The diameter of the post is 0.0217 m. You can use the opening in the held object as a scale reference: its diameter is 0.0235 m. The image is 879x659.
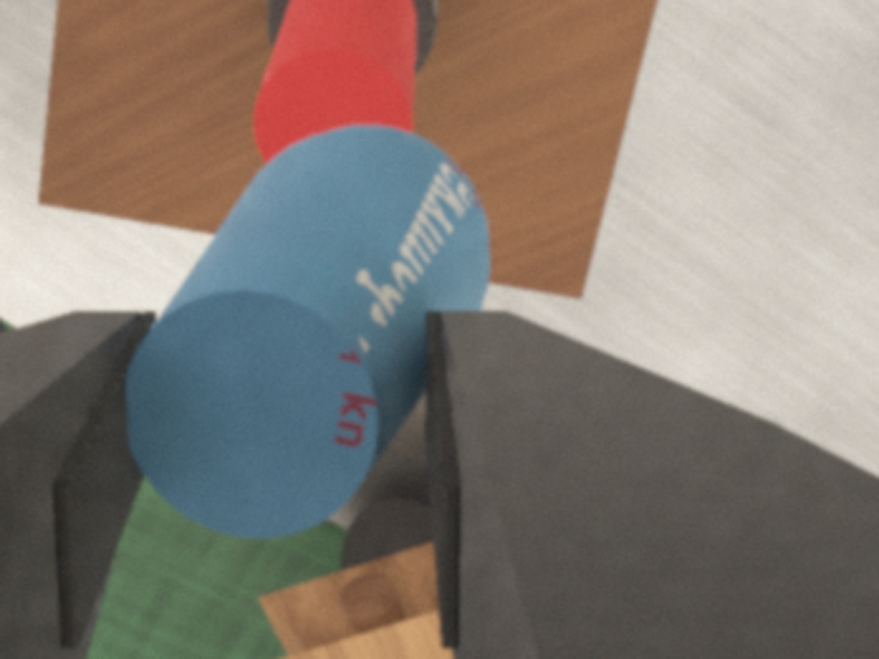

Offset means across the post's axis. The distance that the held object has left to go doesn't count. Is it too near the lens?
No
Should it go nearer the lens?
Yes
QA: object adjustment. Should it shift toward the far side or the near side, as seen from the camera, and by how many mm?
Near side, 2.6 mm
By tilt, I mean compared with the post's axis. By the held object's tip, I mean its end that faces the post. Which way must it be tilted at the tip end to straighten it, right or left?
left
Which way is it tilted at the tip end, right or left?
right
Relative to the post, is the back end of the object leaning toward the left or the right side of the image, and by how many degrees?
Toward the left side, 8 degrees
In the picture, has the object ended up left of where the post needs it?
No
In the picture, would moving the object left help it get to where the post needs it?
Yes
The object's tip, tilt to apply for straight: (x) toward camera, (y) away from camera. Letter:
x
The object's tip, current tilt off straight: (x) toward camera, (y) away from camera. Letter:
y
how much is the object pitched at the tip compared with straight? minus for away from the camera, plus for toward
-9°
